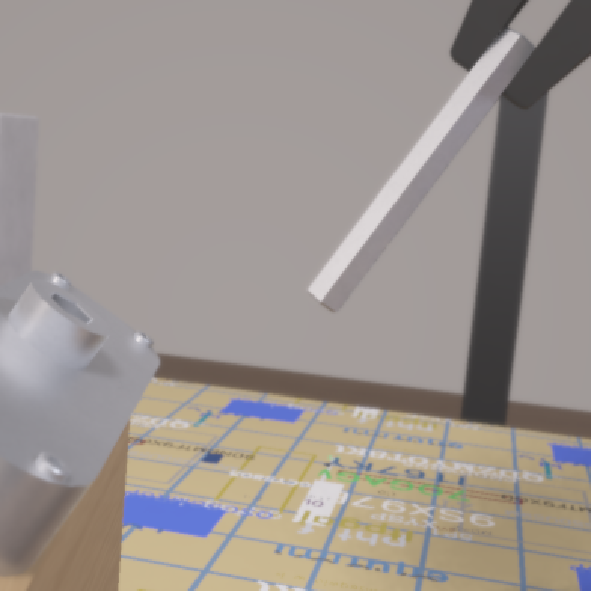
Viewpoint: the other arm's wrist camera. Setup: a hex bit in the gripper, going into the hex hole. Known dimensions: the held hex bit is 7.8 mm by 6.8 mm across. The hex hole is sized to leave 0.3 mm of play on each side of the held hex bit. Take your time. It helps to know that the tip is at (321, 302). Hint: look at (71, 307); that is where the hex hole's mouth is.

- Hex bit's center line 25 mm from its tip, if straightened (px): (403, 193)
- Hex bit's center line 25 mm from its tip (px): (403, 193)
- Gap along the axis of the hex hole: 23 mm
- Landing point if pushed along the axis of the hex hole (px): (248, 400)

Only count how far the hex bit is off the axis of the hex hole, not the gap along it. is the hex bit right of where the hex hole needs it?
yes

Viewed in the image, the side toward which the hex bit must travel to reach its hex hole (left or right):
Left
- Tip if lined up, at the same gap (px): (151, 194)
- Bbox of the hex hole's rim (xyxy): [51, 292, 91, 321]

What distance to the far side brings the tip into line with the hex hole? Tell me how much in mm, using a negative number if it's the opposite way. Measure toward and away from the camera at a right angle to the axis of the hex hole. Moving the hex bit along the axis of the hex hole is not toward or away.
-22
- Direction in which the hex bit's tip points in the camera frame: [-0.59, 0.80, 0.15]
